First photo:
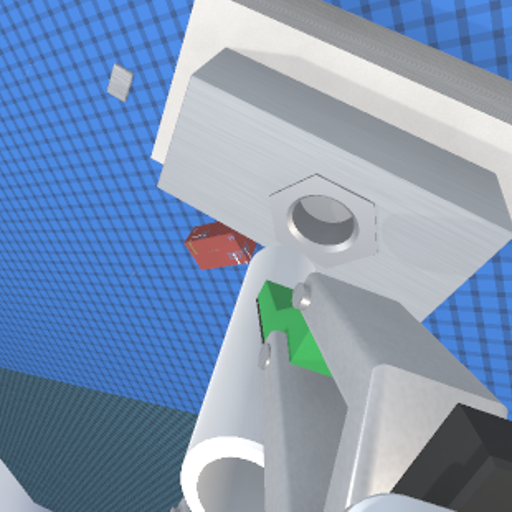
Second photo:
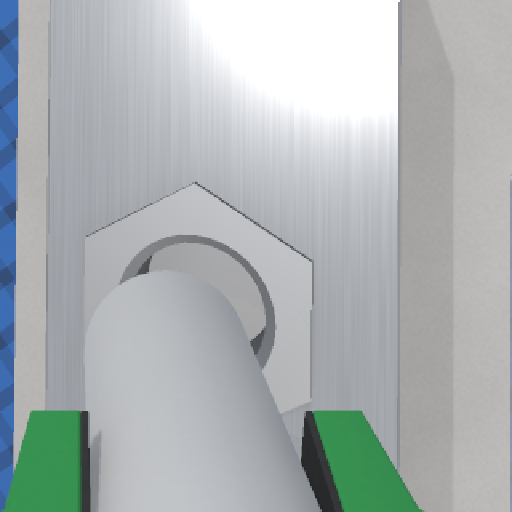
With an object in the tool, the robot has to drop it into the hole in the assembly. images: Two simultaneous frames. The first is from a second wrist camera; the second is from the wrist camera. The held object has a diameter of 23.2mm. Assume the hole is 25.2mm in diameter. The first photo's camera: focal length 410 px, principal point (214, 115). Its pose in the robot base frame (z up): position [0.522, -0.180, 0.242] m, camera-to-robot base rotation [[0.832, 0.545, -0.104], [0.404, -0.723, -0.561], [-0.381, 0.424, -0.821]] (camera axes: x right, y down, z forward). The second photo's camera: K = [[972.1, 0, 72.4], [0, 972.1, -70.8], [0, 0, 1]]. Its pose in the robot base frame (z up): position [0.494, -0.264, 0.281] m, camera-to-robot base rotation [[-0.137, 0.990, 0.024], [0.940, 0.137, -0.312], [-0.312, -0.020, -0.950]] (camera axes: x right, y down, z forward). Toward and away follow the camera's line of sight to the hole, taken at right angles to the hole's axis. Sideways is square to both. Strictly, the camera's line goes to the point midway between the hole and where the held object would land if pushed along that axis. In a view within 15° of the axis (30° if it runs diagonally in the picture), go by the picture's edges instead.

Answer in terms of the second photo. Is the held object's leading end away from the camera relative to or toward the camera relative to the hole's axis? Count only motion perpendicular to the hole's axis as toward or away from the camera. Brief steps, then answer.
The second photo: tip at (165, 351), hole at (193, 316)
The first photo: tip at (282, 277), hole at (321, 224)
Let g be the gap along the axis, d the offset away from the second photo's camera, and s the offset to the right in the second photo
s ≈ -1.1 mm
In the second photo it looks 6.2 mm out along the axis: 0.39 g + 0.92 d + 0.01 s = 6.2
In the first photo it looks 20.7 mm out along the axis: 0.65 g + 0.5 d - 0.57 s = 20.7
Solving: g = 38.1 mm, d = -9.4 mm
=> toward
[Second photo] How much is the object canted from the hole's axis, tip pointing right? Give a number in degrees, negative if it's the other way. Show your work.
Tip at (165, 351)
30 mm back along its center line: (191, 469)
If it were straight, that would be at (106, 455)
The difference has a component of 81.5 px right
At about 9.43 px/mm, that's 81.5 / 9.43 = 8.6 mm
Its tail end leans asin(8.6 / 30) = 17° that way, so its tip points left
=> -17
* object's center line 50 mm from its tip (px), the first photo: (260, 402)
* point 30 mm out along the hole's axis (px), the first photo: (307, 279)
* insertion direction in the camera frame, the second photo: [0.31, 0.02, 0.95]
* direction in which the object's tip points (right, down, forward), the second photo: [0.00, -0.01, 1.00]
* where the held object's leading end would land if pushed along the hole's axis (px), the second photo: (212, 268)
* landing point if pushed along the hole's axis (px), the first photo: (304, 208)
